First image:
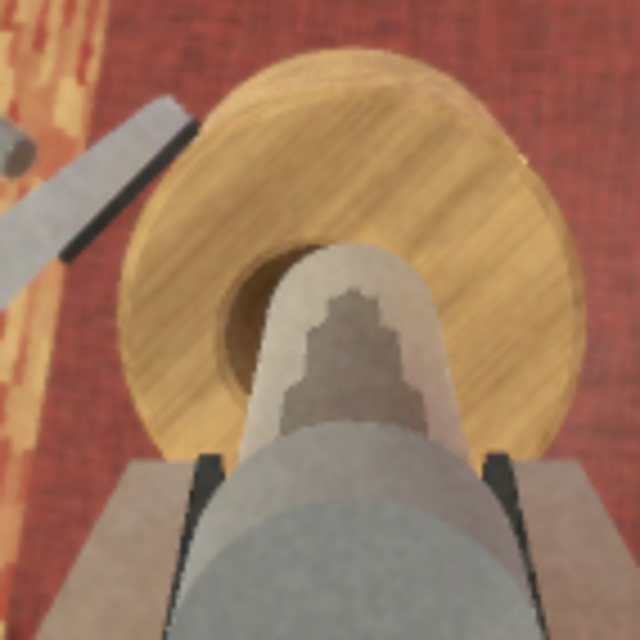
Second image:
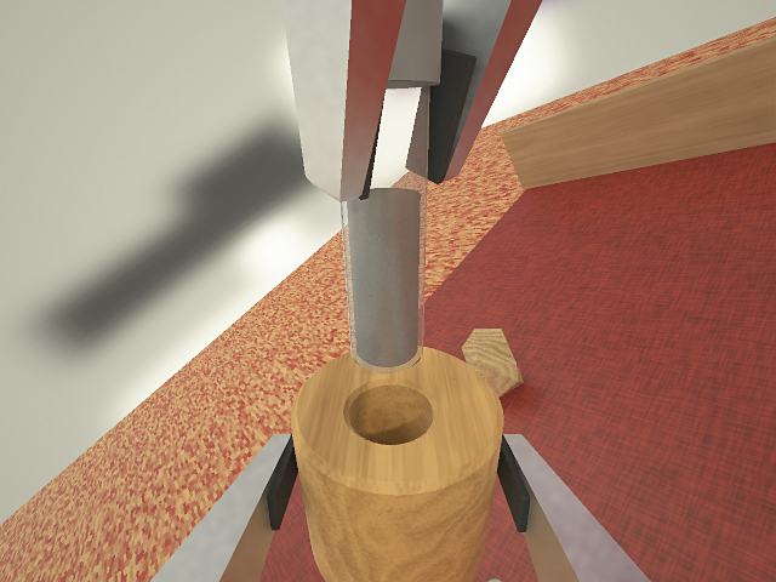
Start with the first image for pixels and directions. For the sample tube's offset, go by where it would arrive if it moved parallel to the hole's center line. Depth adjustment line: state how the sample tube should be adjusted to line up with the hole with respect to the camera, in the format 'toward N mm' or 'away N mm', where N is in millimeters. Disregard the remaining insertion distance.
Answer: away 6.4 mm

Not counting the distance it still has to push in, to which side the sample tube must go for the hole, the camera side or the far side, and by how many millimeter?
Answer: To the far side, 6.4 mm.

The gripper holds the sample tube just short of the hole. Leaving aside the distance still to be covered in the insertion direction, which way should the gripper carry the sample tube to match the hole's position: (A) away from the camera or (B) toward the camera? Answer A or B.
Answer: A

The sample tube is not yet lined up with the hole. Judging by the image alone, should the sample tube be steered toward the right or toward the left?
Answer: Toward the left

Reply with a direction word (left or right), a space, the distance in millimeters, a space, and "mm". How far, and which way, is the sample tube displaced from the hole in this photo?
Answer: right 4.6 mm

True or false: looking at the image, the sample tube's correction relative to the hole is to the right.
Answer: False
